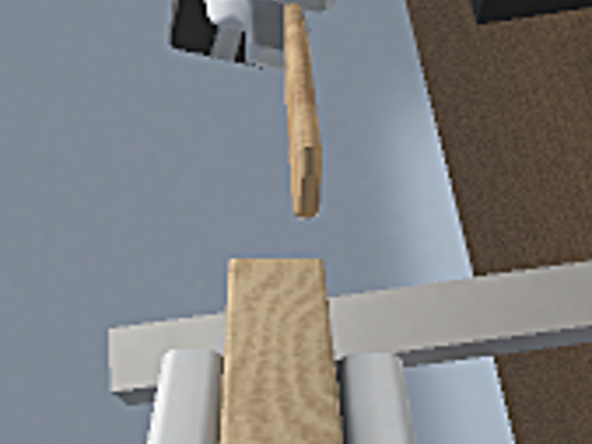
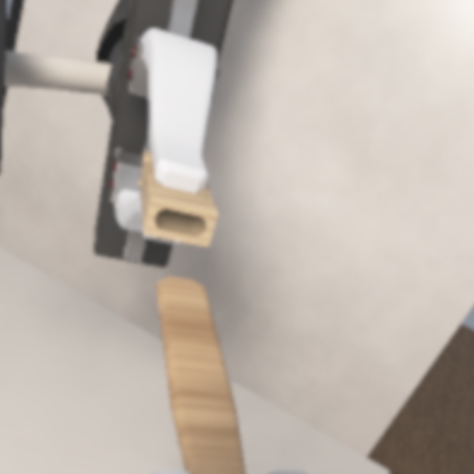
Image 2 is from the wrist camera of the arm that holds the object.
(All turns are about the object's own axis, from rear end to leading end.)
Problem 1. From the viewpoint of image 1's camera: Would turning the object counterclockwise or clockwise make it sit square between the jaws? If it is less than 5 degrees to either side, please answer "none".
Clockwise

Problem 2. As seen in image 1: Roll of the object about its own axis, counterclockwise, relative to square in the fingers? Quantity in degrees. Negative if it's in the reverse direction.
+14.5

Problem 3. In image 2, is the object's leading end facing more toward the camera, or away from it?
Away

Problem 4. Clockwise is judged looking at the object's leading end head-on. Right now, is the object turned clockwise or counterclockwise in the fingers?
Counterclockwise
